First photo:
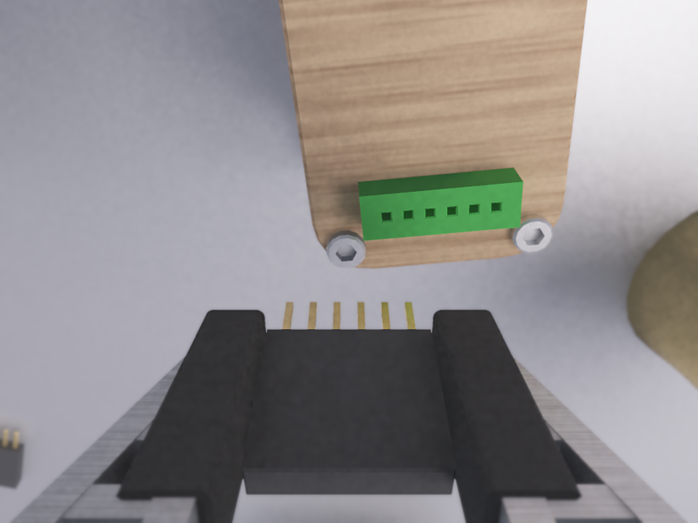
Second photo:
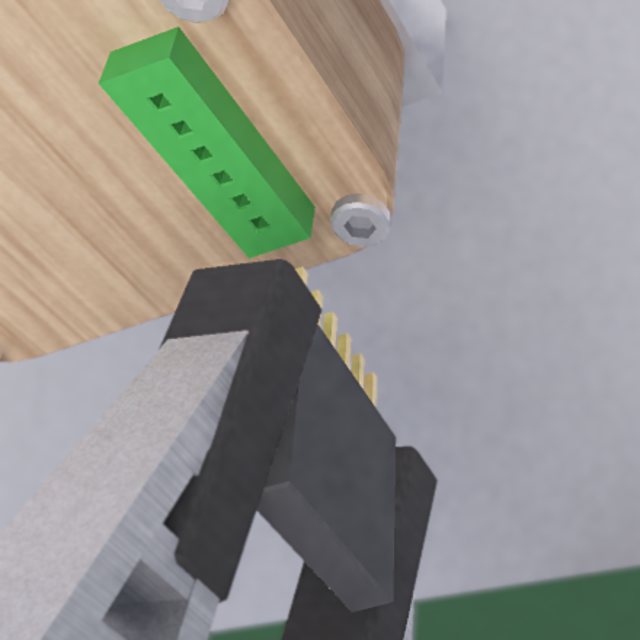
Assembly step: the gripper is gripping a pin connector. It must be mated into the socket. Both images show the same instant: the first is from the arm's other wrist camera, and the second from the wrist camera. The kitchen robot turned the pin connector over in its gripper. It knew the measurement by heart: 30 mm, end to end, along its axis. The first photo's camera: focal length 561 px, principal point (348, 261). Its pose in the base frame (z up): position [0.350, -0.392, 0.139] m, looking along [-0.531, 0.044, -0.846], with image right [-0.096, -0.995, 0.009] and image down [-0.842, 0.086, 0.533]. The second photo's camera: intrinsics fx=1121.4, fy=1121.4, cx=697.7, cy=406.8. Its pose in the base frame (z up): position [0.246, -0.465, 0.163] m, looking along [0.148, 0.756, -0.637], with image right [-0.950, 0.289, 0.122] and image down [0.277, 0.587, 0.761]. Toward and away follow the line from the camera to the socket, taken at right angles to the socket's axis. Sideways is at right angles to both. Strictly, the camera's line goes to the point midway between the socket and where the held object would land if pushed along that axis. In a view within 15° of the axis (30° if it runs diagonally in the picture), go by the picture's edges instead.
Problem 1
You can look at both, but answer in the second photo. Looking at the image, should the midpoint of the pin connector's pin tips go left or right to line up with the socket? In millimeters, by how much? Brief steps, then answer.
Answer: Tip at (337, 326), socket at (212, 166)
Gap along the axis ≈ 13.1 mm
Pushed straight in, it lands at (346, 247)
Its miss has a component of 146.2 px right
Scale that way ≈ 9.51 px/mm
Offset = 146.2 / 9.51 = 15.4 mm
Answer: left, 15.4 mm
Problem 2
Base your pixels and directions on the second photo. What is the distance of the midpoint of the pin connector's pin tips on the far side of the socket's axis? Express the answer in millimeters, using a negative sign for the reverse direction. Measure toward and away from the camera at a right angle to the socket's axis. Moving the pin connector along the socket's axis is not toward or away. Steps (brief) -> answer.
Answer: The second photo: tip at (337, 326), socket at (212, 166)
The first photo: tip at (348, 304), socket at (441, 212)
Let g be the gap along the axis, d the offset away from the second photo's camera, and s the offset to the right in the second photo
s ≈ 15.4 mm
In the second photo it looks 13.1 mm out along the axis: 0.64 g + 0.77 d - 0.07 s = 13.1
In the first photo it looks 8.7 mm out along the axis: 0.48 g - 0.71 d + 0.51 s = 8.7
Solving: g = 13.0 mm, d = 7.6 mm
Answer: 7.6
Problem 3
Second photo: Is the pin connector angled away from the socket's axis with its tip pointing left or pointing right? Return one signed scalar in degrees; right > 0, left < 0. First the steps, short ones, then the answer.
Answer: Tip at (337, 326)
20 mm back along its center line: (328, 470)
If it were straight, that would be at (320, 471)
The difference has a component of 7.0 px right
At about 10.56 px/mm, that's 7.0 / 10.56 = 0.7 mm
Its tail end leans asin(0.7 / 20) = 2° that way, so its tip points left
Answer: -2
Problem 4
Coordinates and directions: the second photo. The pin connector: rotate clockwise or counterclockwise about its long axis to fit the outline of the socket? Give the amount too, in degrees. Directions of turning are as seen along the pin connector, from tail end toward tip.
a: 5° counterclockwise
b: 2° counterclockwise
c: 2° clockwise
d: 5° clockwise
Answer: a
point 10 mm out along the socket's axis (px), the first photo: (451, 243)
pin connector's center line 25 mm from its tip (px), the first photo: (348, 444)
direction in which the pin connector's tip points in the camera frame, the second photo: [-0.16, -0.76, 0.63]
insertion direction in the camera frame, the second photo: [-0.12, -0.76, 0.64]
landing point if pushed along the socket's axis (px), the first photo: (348, 257)
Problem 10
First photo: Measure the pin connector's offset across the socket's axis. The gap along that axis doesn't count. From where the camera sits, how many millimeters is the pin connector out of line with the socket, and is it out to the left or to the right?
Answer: 16.1 mm, to the left
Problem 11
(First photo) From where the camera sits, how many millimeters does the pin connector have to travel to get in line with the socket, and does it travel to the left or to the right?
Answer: 16.1 mm, to the right
